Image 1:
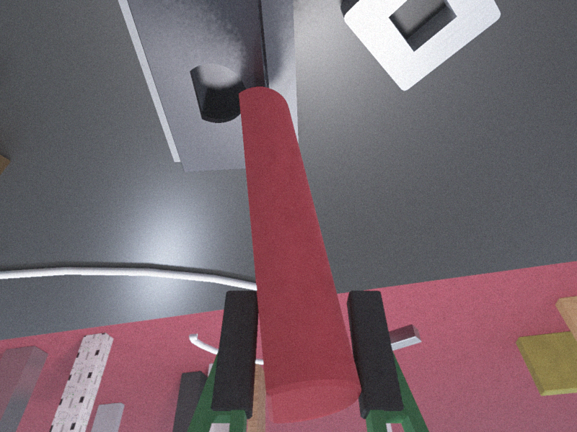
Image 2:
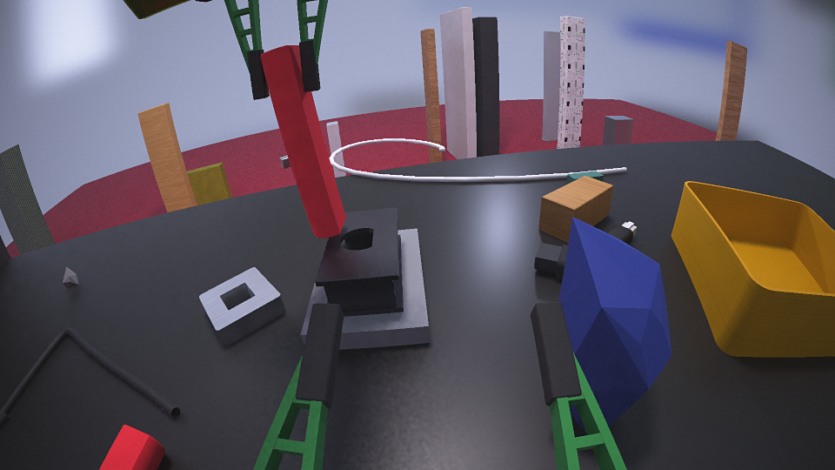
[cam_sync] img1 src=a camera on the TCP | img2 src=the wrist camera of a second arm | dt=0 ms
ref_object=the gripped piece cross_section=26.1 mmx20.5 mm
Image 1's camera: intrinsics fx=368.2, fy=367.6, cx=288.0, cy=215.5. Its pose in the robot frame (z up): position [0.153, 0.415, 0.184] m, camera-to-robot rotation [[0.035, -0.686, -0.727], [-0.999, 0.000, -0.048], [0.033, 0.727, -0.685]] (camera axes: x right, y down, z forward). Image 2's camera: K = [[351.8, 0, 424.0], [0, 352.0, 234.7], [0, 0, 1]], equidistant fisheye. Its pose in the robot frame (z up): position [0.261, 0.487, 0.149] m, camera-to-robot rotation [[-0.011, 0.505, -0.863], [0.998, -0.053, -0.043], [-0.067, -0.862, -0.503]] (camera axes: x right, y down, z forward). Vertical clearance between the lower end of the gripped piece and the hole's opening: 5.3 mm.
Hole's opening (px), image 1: (214, 95)
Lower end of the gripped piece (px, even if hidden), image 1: (258, 114)
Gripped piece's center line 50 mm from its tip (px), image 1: (271, 196)
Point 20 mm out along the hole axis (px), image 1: (209, 121)
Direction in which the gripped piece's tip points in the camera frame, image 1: [-0.14, -0.73, 0.67]
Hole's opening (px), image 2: (360, 238)
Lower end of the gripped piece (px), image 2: (332, 228)
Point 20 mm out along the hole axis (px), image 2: (355, 209)
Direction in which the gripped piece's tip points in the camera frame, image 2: [0.17, 0.86, 0.49]
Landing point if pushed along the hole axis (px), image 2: (334, 235)
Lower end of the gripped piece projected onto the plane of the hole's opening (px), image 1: (259, 107)
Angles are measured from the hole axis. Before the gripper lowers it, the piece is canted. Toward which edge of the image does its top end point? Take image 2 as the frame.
Left
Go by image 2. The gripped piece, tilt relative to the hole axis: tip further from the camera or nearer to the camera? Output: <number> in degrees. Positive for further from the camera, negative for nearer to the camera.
-2
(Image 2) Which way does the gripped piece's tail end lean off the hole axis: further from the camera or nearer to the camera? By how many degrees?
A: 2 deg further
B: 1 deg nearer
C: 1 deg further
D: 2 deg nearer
A
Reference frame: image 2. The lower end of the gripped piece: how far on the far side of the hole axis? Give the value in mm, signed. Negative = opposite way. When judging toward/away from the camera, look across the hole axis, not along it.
11
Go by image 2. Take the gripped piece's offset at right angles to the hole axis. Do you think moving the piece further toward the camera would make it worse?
No
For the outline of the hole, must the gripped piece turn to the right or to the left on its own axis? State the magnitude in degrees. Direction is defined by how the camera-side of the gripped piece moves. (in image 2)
Right, 3 deg
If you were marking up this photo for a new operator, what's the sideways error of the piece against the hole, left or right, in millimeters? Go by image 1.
Right, 19 mm
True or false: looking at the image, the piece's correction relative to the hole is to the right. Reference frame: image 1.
False
